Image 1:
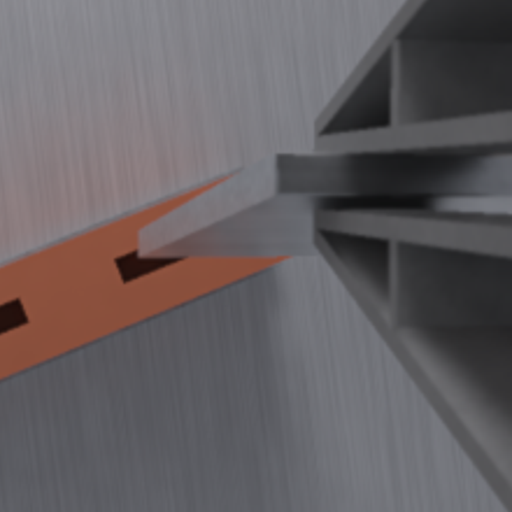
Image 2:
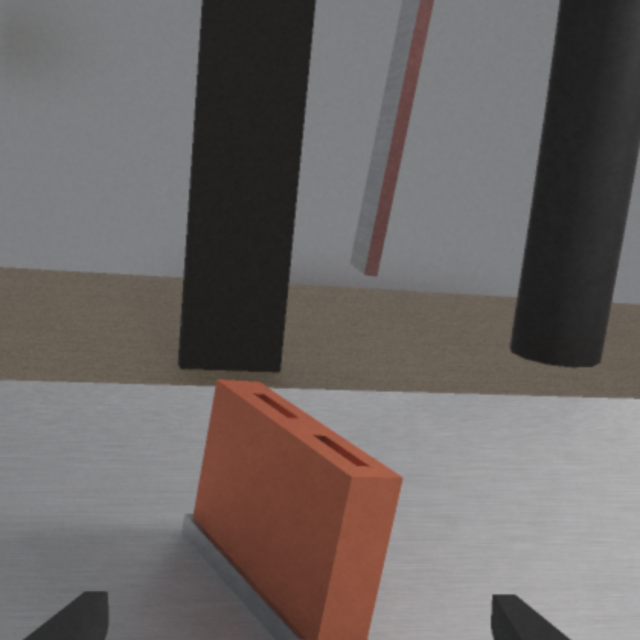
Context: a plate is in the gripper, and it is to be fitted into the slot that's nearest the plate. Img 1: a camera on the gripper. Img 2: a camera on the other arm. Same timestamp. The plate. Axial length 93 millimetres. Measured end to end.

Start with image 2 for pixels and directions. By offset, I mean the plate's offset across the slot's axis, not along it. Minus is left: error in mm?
-4.0 mm
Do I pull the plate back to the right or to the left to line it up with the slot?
right
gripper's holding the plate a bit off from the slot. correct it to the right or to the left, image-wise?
to the right
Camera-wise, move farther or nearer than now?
Nearer
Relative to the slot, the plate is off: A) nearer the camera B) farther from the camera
B
